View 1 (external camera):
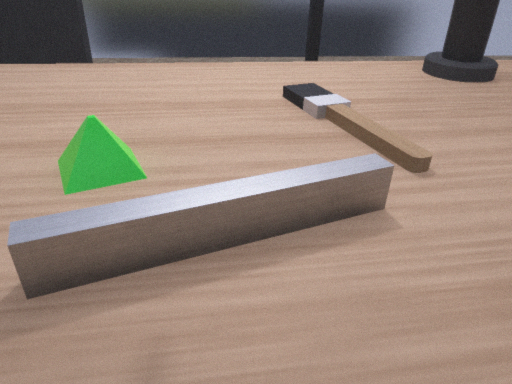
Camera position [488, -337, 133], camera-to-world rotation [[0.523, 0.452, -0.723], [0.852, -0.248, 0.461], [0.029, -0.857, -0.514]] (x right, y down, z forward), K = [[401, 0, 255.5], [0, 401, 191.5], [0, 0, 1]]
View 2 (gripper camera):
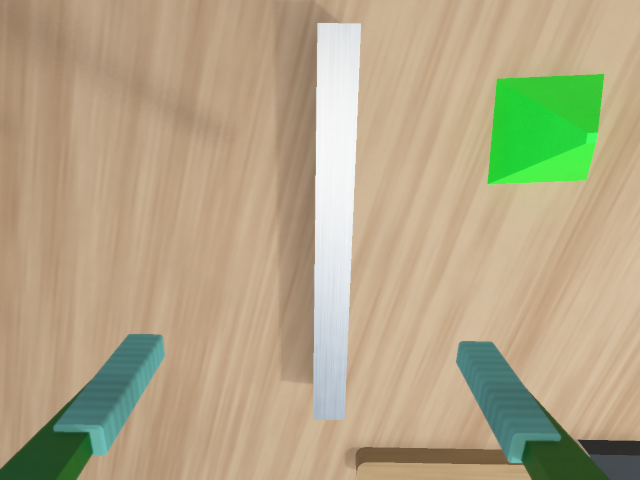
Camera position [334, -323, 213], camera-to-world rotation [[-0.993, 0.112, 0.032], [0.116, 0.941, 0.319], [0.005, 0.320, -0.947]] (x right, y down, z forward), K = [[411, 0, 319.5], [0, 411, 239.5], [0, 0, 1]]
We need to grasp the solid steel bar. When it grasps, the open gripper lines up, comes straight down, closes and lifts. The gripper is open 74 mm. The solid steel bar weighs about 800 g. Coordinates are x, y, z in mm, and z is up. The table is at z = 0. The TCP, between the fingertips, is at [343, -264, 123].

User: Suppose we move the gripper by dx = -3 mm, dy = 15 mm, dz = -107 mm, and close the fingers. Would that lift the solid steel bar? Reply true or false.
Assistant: true
